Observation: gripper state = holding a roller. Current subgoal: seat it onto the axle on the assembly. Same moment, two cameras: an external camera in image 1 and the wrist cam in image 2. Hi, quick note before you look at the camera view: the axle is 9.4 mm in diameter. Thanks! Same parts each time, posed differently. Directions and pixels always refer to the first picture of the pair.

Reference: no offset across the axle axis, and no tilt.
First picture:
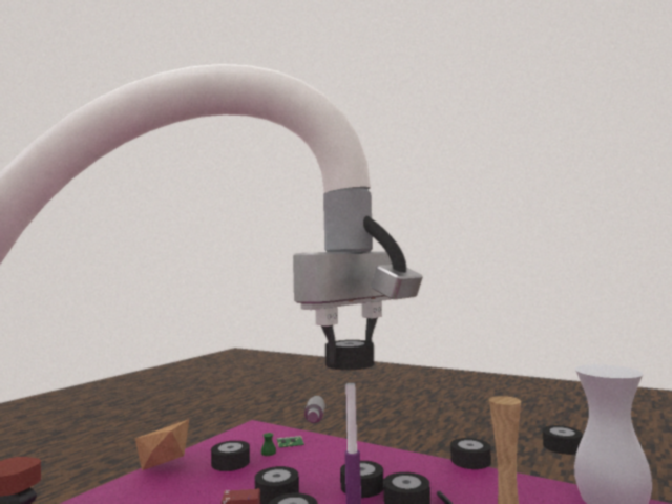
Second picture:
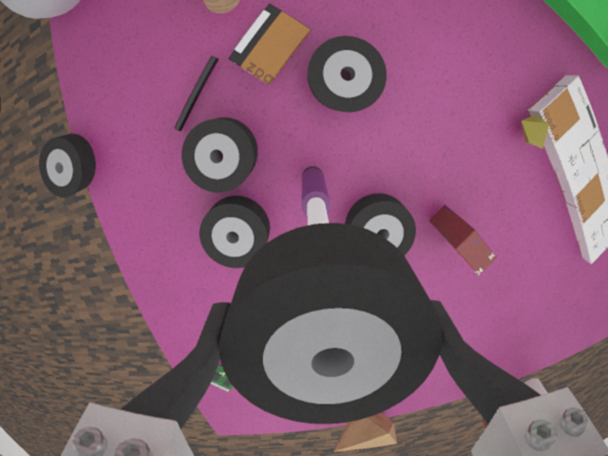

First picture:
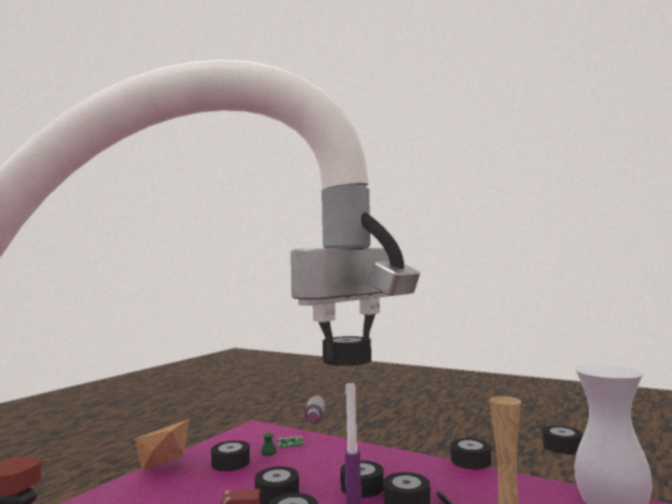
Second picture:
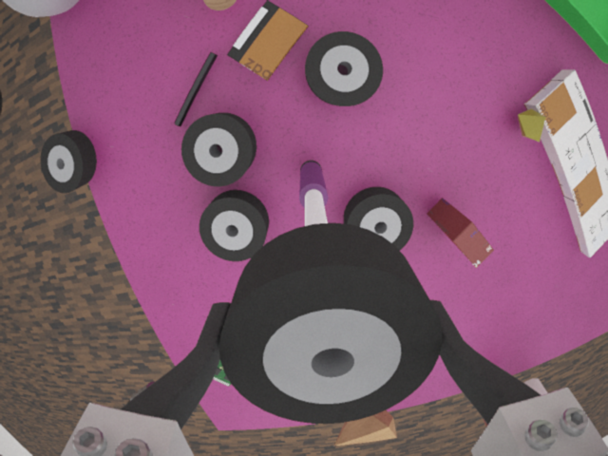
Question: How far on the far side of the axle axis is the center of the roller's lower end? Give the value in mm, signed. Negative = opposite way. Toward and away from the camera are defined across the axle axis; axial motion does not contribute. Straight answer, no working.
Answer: +0.9

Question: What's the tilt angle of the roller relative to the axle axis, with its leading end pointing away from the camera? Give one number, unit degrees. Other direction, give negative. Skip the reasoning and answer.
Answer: 0

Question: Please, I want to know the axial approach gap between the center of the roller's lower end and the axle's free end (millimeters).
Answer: 24.0 mm

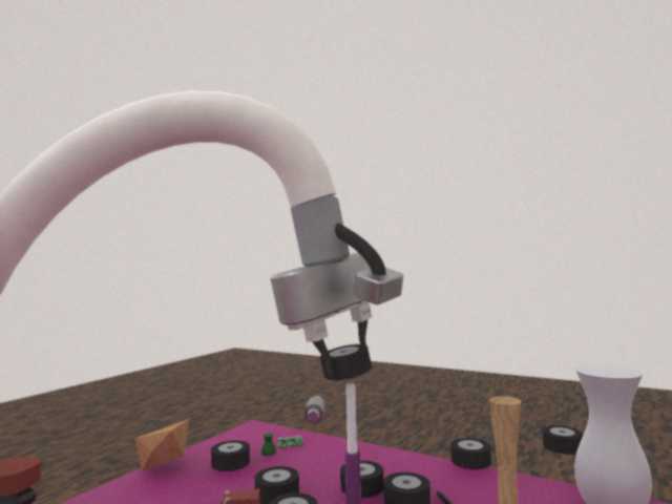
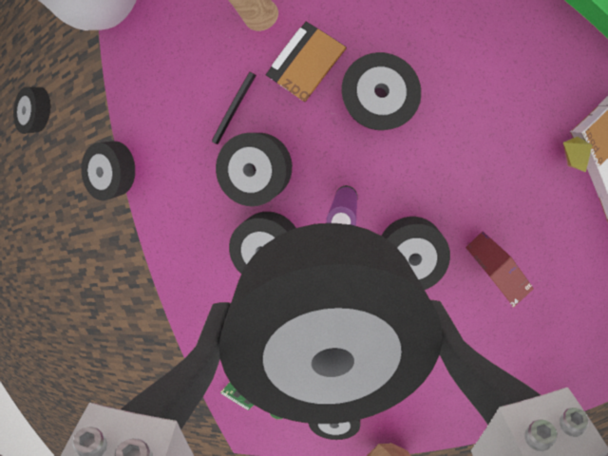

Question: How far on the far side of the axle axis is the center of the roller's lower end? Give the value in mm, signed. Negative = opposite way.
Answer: +0.4

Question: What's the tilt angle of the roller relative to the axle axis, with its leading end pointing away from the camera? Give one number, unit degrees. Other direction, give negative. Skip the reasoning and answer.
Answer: +4

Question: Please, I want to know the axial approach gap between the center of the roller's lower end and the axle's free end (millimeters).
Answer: 12.9 mm

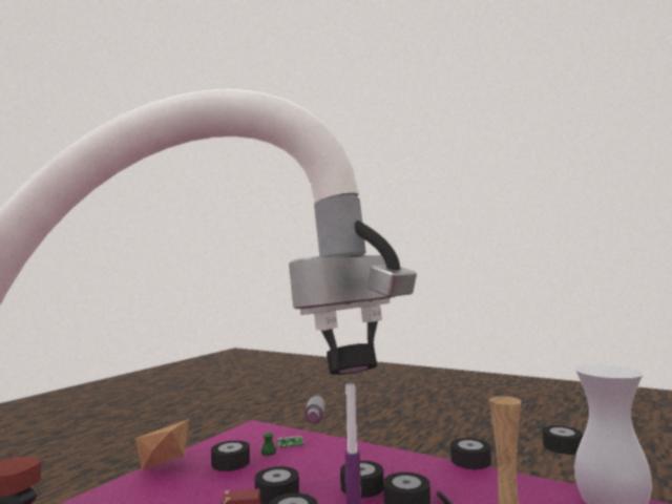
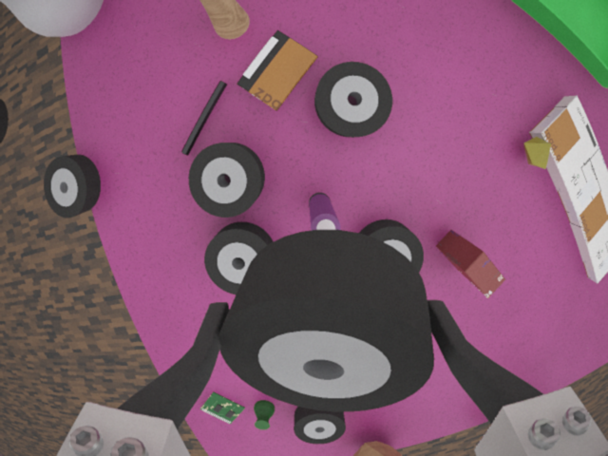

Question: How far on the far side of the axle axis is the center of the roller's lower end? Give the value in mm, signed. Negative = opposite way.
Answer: +1.1

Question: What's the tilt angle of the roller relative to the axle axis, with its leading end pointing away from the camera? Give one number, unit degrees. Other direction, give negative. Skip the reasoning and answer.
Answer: -21

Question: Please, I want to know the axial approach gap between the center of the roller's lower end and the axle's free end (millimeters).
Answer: 14.5 mm

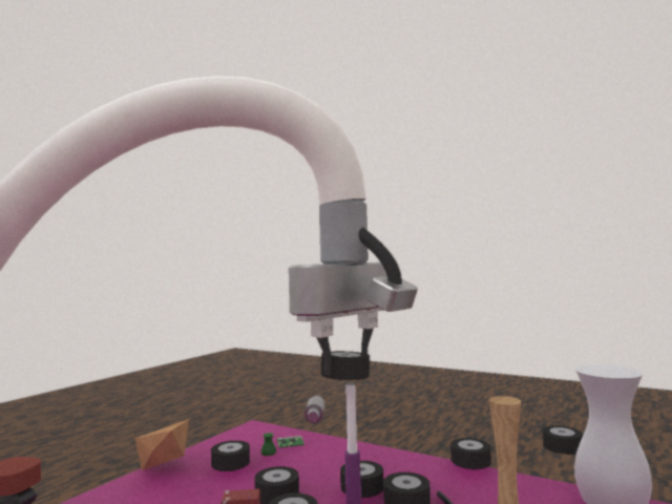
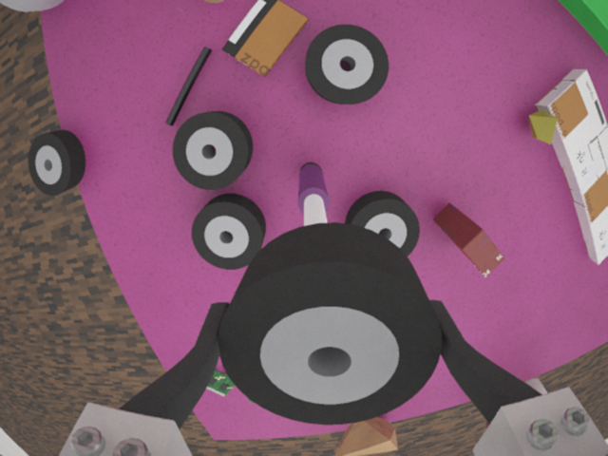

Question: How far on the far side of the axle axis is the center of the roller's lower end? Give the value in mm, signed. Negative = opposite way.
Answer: +1.6

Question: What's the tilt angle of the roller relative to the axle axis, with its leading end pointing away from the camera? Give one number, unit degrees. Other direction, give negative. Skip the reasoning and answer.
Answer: -3

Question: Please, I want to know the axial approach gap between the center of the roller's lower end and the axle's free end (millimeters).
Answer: 8.8 mm
